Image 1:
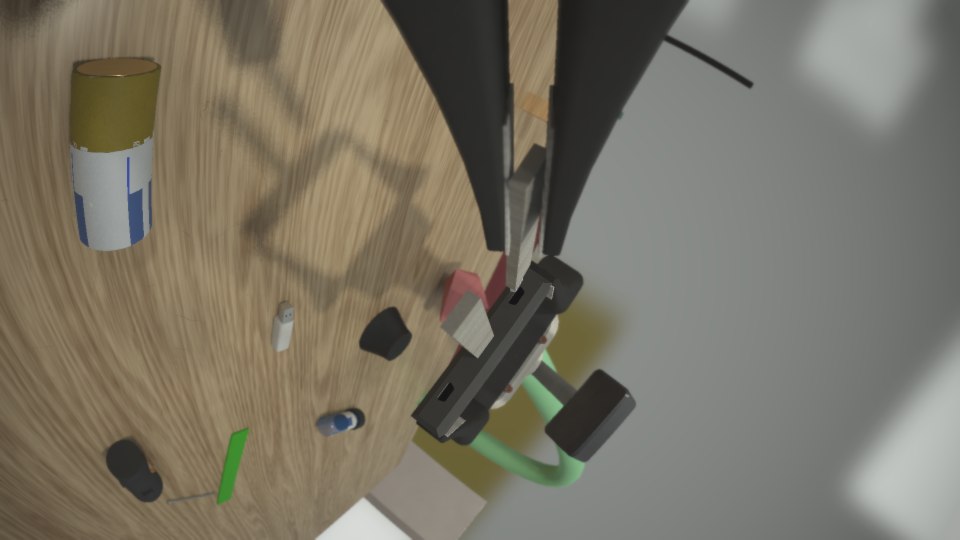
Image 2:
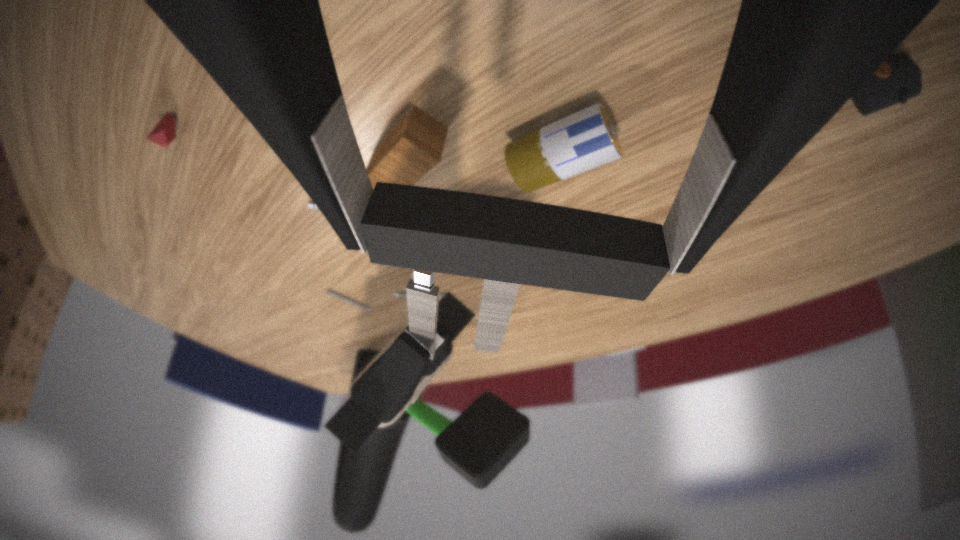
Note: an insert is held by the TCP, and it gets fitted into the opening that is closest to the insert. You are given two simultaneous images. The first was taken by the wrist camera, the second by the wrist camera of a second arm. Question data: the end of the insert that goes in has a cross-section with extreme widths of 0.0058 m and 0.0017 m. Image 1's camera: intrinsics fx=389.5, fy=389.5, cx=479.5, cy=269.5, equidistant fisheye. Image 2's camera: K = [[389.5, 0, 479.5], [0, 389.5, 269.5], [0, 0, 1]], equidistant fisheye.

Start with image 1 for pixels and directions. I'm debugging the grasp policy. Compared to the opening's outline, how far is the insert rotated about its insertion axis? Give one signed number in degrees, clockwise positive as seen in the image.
-6°
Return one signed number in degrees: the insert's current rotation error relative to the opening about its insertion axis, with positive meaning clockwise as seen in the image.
-6
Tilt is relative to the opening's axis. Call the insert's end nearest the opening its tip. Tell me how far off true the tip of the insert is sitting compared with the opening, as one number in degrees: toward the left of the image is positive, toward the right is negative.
2°
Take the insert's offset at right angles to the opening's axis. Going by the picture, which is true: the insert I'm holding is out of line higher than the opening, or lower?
higher
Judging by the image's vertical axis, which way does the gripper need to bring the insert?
Down
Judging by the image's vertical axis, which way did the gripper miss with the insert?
Up
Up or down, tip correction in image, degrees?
Up 3°
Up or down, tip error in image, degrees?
Down 3°
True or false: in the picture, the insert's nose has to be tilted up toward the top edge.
True
